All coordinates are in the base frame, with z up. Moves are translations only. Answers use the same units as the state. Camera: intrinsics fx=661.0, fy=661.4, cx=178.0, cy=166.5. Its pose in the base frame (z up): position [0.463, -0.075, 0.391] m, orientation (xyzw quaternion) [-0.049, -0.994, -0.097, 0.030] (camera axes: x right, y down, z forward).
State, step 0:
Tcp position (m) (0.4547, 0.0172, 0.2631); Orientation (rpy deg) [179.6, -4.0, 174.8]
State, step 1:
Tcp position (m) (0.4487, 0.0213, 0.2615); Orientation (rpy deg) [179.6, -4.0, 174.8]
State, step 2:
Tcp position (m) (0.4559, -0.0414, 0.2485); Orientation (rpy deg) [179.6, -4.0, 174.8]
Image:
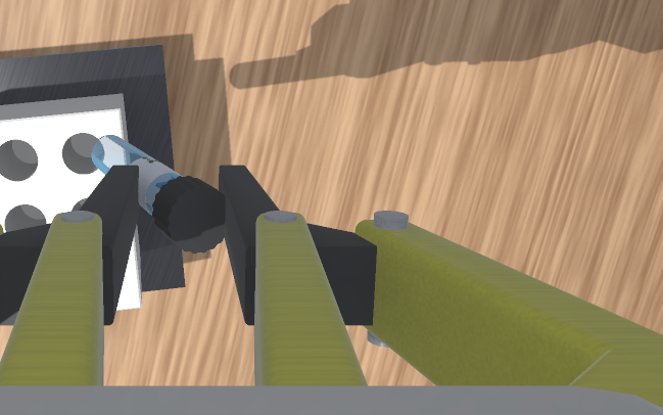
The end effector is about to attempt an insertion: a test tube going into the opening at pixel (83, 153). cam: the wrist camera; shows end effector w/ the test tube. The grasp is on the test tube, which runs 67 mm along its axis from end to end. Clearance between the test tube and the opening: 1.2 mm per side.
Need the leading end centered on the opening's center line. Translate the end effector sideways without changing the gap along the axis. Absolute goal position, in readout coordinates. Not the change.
(0.4646, -0.0389, 0.2485)

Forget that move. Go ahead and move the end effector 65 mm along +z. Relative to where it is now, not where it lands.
(0.0000, 0.0000, 0.0650)

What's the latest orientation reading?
[179.6, -4.0, 174.8]
